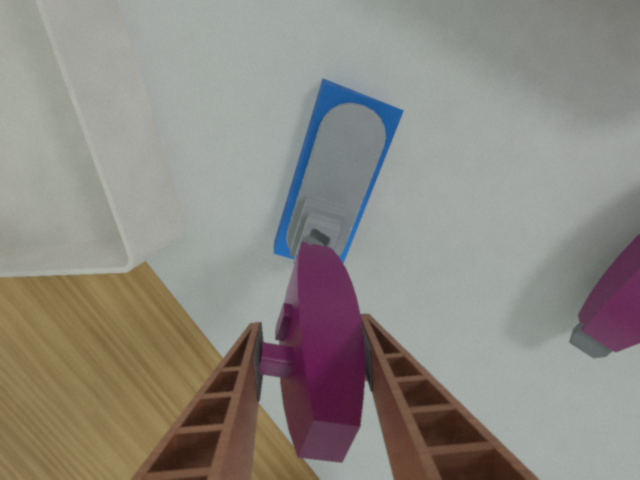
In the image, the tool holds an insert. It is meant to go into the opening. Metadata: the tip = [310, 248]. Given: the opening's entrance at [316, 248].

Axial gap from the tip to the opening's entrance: 2.0 mm
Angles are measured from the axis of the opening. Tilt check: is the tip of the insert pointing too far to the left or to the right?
left
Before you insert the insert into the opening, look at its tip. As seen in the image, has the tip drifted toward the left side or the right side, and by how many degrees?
The left side, 7 degrees
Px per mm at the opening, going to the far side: 2.4
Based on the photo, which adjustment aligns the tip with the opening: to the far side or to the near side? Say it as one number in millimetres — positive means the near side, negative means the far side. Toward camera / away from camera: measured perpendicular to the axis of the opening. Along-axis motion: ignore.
-0.6
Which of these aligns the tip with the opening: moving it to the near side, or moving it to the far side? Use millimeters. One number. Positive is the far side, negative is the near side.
0.6
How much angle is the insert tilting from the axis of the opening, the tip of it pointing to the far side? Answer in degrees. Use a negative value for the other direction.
-1
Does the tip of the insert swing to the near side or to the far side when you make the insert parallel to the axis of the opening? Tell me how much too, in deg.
Far side, 1°
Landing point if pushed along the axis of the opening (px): [310, 245]
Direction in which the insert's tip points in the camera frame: [-0.07, -0.51, 0.85]
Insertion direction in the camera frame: [0.04, -0.49, 0.87]
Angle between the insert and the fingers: 17°
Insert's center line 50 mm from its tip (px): [319, 346]
